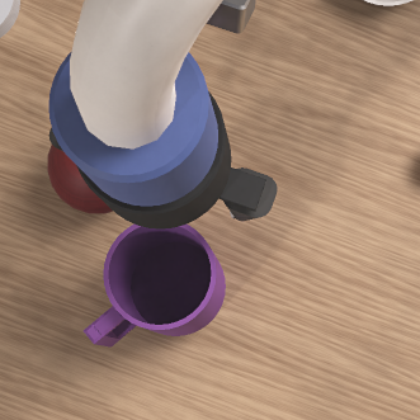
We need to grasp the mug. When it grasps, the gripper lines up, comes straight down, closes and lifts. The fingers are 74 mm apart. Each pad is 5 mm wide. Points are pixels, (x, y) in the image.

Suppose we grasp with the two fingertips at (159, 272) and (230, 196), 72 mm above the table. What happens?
It's held firmly, and lifts cleanly.
